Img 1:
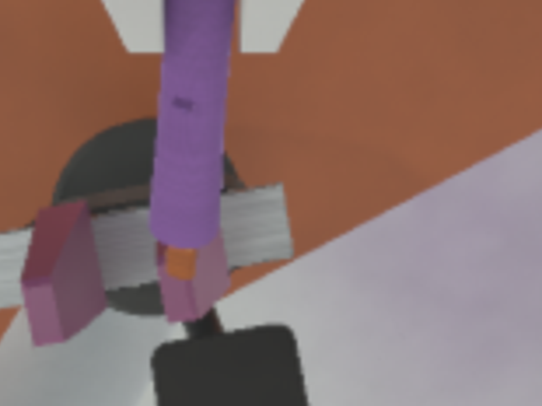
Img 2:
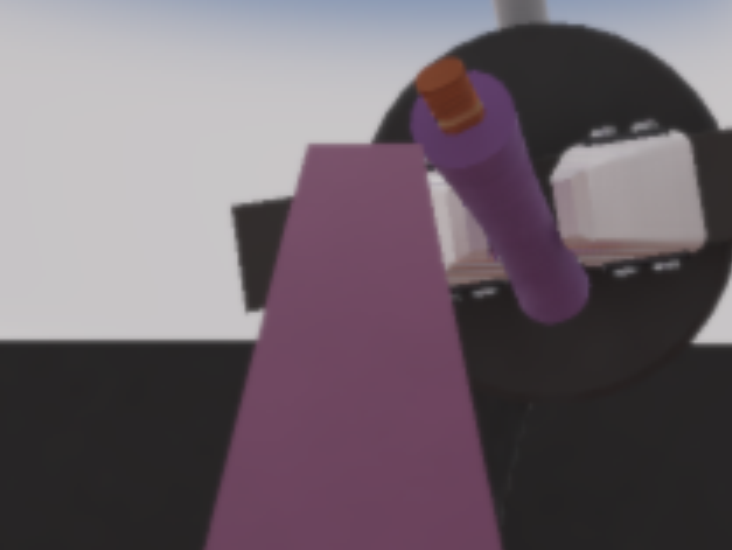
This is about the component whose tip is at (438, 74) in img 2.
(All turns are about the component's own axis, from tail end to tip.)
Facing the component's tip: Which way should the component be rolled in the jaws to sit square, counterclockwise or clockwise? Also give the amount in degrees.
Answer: 17° clockwise

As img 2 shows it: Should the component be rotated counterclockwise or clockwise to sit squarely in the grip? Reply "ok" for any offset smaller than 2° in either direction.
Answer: clockwise

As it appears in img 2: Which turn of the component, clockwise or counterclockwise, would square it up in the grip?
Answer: clockwise
